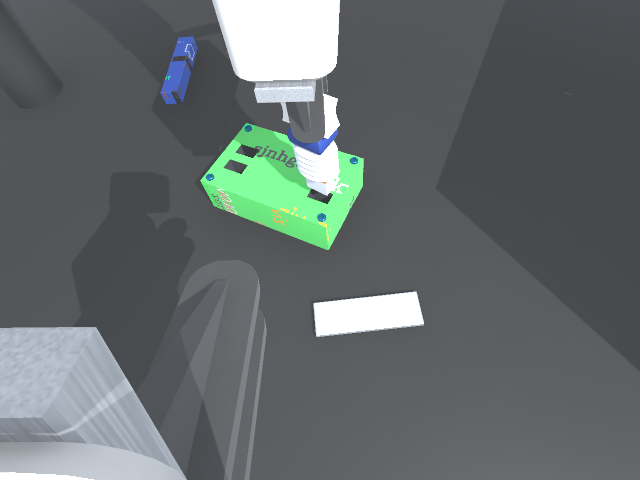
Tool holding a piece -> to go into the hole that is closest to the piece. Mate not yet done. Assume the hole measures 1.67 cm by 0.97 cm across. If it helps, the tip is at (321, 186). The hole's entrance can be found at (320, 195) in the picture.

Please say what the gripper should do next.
Roll the piece 8.4° counterclockwise, as seen from its rear end. Shift the piece 1.5 mm left and 1.0 mm away from the camera. Then push it straight in.

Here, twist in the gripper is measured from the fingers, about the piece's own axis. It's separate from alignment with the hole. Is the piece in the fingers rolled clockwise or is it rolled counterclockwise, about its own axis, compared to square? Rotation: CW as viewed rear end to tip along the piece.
clockwise

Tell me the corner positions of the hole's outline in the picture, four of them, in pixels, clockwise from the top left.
(312, 186), (333, 194), (327, 204), (306, 196)

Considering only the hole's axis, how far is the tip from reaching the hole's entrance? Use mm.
10.7 mm

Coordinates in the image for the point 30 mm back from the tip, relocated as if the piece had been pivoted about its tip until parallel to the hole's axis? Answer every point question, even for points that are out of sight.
(317, 155)

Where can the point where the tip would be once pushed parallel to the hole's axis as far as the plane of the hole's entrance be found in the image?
(322, 196)
